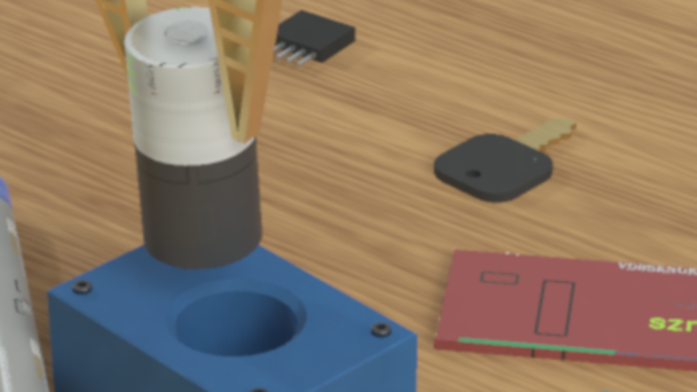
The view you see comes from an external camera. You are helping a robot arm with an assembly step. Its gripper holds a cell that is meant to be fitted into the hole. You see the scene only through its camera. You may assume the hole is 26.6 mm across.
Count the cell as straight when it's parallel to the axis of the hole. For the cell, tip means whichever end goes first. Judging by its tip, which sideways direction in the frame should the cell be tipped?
Left
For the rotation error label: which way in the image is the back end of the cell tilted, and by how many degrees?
Left, 2°
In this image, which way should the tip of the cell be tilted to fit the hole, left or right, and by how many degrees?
Left, 2 degrees
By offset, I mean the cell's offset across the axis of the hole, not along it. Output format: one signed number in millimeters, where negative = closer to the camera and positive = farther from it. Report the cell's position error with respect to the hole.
13.5
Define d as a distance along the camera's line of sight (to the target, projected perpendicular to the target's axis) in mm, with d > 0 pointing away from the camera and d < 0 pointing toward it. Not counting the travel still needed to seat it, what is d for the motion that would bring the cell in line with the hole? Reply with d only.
-13.5
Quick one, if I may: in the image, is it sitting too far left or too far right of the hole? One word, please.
left
